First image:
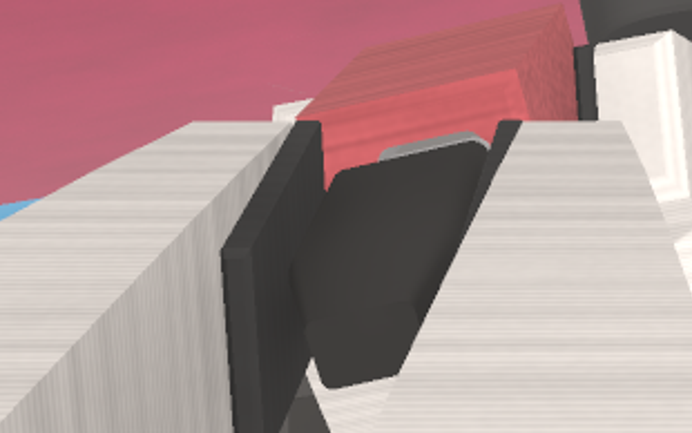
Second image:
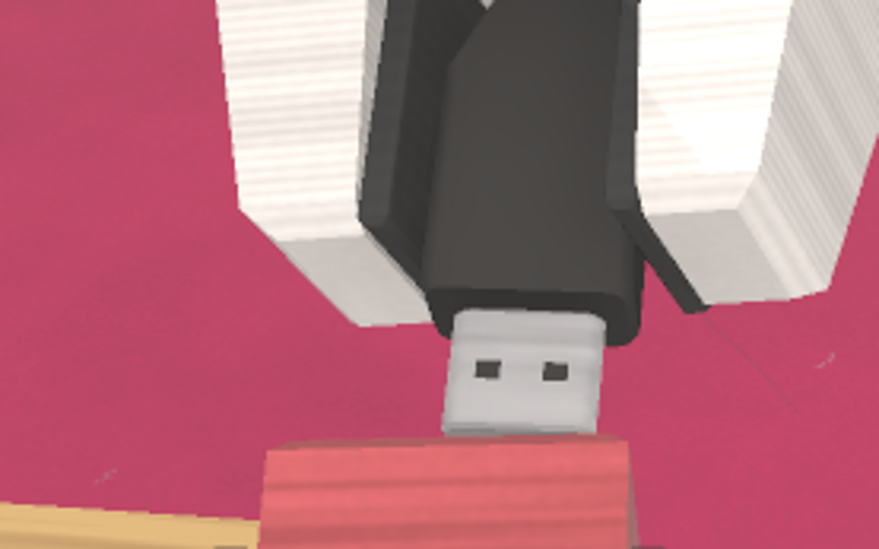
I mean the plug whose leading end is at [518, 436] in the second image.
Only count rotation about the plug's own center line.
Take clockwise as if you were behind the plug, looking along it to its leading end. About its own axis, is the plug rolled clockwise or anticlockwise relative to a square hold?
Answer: Anticlockwise
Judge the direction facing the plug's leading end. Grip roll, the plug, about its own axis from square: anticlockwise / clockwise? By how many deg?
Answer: Clockwise, 14°
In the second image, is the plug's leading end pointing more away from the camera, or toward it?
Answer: Toward
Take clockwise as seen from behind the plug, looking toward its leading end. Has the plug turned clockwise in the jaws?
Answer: No
